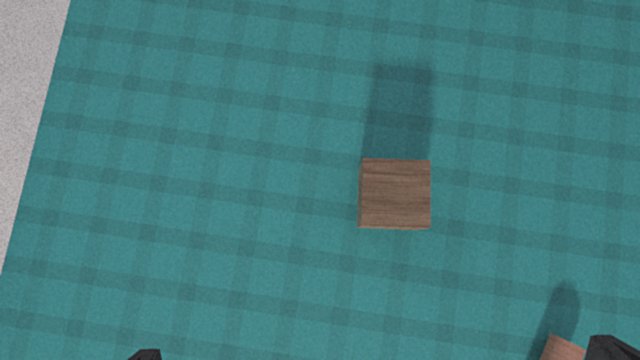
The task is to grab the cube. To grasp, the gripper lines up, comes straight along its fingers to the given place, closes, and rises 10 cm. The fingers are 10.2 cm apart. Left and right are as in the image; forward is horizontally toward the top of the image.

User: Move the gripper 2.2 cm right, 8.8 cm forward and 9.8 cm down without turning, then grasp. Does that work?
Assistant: No

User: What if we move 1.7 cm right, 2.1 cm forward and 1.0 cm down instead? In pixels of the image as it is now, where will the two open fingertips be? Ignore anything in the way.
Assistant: [245, 274] and [620, 262]

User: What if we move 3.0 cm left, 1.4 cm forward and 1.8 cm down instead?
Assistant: [89, 298] and [439, 286]

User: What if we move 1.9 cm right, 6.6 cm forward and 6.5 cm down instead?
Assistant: [277, 155] and [523, 146]

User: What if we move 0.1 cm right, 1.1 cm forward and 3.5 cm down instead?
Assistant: [209, 298] and [519, 288]
